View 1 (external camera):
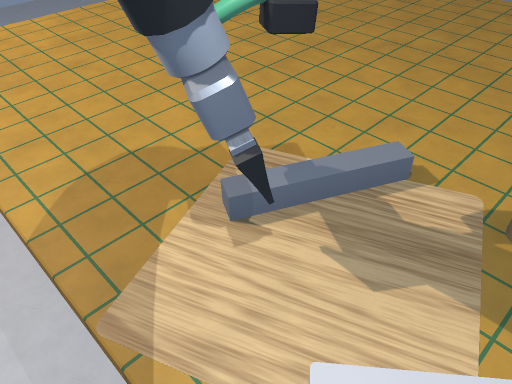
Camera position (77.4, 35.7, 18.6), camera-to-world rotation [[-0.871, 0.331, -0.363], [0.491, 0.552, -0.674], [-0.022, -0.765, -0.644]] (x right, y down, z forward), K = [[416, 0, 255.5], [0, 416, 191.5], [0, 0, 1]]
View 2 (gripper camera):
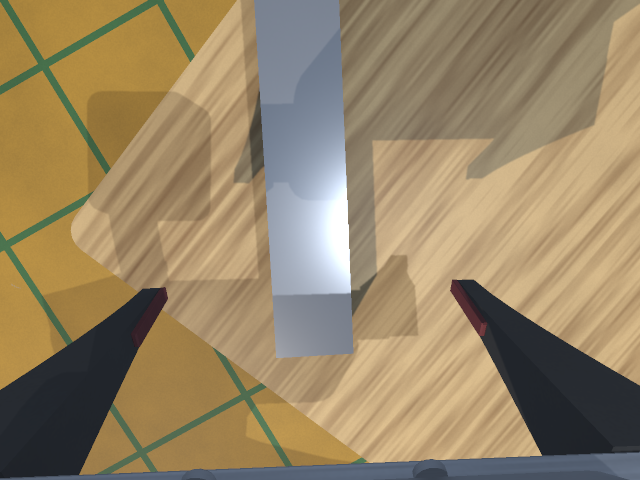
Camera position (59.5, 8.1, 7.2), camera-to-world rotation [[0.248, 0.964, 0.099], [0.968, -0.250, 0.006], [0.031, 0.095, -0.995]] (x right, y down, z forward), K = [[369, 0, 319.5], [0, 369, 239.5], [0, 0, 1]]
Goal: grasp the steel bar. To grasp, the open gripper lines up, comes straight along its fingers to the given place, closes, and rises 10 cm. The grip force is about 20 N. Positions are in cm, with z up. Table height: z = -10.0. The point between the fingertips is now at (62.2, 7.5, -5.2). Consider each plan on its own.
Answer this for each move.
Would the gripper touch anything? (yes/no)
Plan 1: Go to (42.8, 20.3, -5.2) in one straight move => no
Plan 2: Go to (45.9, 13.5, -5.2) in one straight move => no
